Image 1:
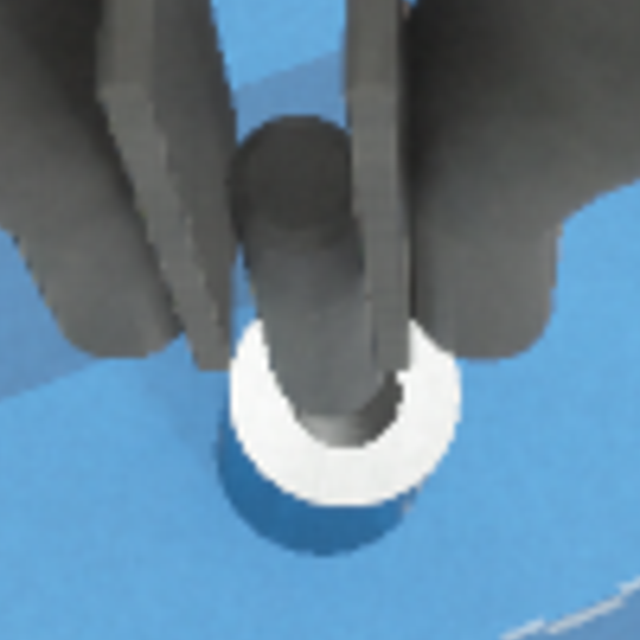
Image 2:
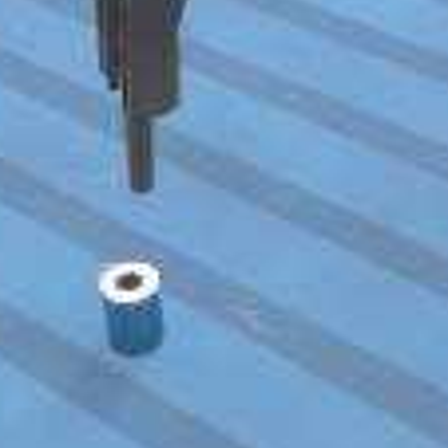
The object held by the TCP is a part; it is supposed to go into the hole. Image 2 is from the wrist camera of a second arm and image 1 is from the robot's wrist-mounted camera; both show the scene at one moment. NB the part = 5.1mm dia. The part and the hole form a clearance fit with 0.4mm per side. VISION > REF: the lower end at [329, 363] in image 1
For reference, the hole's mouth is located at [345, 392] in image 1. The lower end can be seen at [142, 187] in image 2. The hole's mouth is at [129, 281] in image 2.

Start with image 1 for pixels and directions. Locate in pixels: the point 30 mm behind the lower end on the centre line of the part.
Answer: [298, 183]

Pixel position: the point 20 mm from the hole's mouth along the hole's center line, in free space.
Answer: [381, 302]

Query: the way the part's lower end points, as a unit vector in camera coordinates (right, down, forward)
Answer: [0.00, 0.24, 0.97]

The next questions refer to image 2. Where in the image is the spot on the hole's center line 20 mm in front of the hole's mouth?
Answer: [120, 206]

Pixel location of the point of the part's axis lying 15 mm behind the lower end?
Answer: [138, 130]

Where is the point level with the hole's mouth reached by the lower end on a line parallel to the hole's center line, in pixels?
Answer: [152, 282]

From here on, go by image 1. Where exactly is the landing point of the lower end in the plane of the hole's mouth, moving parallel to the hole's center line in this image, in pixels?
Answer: [291, 468]

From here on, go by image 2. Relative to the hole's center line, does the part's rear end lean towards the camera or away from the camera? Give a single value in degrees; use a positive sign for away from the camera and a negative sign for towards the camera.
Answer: -6

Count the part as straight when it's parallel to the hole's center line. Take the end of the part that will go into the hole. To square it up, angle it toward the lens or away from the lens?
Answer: Toward the lens

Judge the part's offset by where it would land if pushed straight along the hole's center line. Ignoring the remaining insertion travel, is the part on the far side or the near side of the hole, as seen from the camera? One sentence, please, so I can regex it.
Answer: It is on the near side.

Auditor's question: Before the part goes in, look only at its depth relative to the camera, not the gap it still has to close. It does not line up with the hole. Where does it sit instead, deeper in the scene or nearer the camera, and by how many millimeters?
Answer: Nearer the camera, 1.3 mm

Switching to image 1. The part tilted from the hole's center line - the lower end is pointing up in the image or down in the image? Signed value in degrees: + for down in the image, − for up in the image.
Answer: 0
